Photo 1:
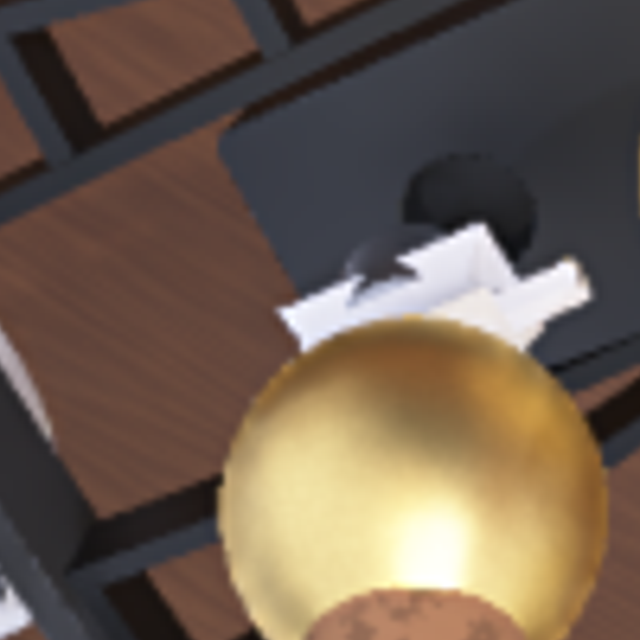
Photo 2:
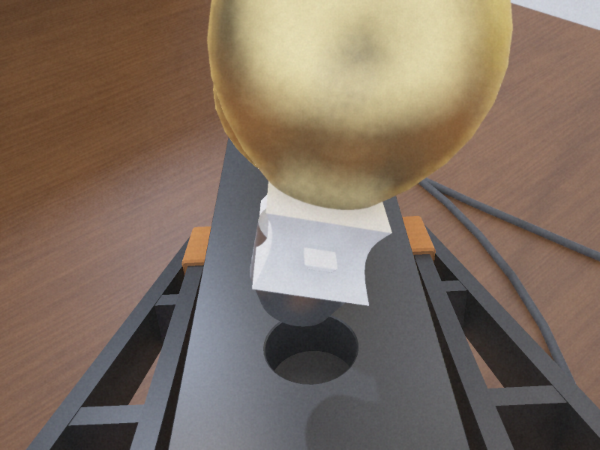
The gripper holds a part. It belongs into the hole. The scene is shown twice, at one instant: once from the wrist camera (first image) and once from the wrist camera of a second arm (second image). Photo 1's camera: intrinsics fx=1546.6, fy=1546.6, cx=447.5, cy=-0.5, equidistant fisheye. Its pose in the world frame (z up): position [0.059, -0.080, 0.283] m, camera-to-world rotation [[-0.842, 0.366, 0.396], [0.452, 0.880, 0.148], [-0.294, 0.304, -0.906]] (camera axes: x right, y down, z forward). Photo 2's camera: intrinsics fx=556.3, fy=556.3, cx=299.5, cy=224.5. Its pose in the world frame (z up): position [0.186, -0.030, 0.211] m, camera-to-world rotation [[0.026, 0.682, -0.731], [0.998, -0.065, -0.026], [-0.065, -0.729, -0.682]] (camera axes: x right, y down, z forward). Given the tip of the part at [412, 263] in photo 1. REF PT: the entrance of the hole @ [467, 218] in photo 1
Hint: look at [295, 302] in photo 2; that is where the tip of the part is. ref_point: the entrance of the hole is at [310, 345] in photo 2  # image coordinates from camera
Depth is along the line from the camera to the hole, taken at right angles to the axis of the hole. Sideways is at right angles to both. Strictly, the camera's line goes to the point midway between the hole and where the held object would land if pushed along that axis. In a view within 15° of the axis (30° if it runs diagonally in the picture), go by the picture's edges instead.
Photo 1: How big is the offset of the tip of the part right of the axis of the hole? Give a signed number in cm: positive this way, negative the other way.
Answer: -0.35
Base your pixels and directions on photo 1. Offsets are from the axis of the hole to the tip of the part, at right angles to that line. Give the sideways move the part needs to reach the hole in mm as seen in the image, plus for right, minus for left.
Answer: +3.5 mm
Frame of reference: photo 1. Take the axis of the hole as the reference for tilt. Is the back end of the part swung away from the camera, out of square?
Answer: Yes
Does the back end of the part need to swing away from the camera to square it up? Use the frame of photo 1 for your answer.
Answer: No
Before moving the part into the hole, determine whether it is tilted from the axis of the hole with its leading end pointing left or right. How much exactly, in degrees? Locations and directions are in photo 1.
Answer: 14 degrees left
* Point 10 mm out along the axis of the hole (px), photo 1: [452, 255]
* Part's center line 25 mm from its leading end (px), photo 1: [413, 420]
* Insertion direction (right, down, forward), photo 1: [0.17, -0.27, 0.95]
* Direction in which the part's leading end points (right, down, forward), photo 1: [-0.02, -0.43, 0.90]
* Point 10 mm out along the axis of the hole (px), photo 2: [308, 301]
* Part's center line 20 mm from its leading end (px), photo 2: [324, 179]
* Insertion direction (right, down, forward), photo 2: [0.05, 0.81, 0.58]
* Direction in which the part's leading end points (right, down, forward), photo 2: [-0.19, 0.85, 0.49]
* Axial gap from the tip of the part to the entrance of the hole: 1.28 cm
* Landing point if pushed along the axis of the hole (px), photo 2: [299, 361]
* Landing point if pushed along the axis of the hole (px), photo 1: [435, 214]
